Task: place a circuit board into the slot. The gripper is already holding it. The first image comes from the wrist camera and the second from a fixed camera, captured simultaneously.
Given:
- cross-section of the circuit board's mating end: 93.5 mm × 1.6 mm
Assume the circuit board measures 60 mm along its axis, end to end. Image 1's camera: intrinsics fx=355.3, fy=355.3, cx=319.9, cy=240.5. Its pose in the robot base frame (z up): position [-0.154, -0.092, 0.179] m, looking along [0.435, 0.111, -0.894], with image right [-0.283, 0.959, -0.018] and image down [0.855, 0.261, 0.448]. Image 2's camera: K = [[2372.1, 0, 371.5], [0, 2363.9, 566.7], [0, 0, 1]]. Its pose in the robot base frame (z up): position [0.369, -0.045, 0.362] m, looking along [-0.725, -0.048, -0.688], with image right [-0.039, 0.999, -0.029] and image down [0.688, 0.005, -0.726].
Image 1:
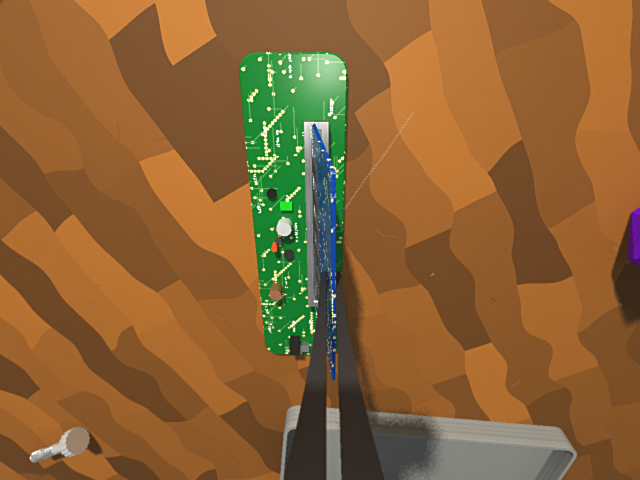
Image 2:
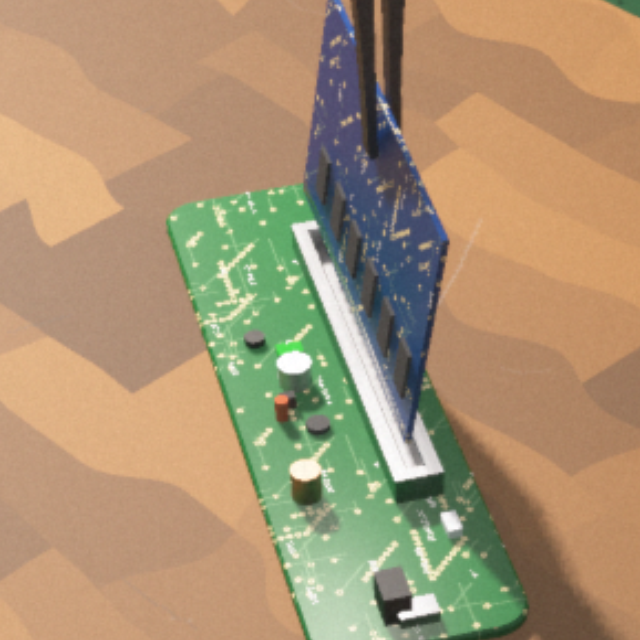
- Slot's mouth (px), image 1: (317, 225)
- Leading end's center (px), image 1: (316, 218)
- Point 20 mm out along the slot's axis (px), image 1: (316, 243)
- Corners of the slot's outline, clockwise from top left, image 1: (312, 131), (320, 131), (321, 301), (314, 301)
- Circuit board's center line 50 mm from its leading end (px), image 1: (329, 280)
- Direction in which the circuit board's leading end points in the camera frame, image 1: [-0.12, -0.53, 0.84]
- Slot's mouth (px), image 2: (362, 340)
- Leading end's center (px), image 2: (354, 310)
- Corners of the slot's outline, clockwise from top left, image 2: (308, 231), (323, 228), (423, 463), (406, 466)
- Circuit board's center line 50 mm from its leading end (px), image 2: (380, 142)
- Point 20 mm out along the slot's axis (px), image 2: (360, 273)
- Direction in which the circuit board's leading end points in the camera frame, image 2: [-0.12, 0.68, 0.72]
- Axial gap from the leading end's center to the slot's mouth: 4.7 mm
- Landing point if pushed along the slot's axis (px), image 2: (354, 325)
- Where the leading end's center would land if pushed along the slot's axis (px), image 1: (316, 214)
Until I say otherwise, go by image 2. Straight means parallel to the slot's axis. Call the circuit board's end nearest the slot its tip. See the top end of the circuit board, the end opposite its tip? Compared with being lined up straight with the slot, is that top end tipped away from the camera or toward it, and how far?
Toward the camera, 4 degrees.
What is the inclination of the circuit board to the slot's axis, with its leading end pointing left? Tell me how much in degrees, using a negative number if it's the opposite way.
9
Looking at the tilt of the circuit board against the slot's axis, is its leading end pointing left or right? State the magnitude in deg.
Left, 9°
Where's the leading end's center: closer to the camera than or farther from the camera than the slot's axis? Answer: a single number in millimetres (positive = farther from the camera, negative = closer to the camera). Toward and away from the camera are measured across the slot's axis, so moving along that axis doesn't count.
5.9
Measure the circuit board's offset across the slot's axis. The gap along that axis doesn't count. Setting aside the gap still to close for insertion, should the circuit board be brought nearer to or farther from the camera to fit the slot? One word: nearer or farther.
nearer
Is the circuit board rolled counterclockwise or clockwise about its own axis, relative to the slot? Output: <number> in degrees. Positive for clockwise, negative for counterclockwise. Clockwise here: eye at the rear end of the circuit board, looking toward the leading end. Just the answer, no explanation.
-1
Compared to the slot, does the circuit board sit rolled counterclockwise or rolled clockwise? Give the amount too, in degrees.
Counterclockwise, 1°
